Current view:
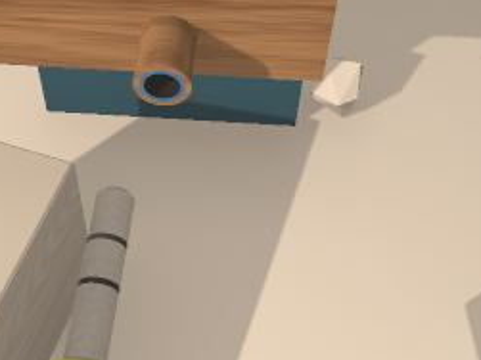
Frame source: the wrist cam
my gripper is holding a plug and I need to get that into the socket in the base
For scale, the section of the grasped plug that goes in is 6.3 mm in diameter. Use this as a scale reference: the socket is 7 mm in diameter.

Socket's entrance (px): [162, 86]
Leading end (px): [116, 193]
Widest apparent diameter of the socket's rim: 37 px
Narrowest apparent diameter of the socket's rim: 25 px
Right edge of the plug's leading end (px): [130, 196]
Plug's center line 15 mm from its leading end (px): [100, 277]
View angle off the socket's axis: 48.6 degrees
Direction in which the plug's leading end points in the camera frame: [0.14, -0.84, 0.52]
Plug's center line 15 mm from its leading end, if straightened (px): [103, 275]
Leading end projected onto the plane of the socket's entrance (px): [137, 64]
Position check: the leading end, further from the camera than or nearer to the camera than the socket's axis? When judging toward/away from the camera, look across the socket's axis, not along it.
Nearer
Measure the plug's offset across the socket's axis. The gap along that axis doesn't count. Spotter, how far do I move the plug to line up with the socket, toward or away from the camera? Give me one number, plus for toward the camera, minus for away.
-4.8 mm
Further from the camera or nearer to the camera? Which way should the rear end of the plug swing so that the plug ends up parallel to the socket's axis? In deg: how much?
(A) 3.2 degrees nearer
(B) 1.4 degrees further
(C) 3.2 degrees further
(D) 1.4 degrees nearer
A
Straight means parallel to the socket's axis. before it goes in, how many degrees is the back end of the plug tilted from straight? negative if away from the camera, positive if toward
-3.2°
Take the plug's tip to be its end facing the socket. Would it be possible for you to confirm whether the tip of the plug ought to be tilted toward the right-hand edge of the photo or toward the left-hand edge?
It ought to be tilted toward the left-hand edge.
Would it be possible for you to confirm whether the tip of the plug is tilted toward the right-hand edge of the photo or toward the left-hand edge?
It is tilted toward the right-hand edge.
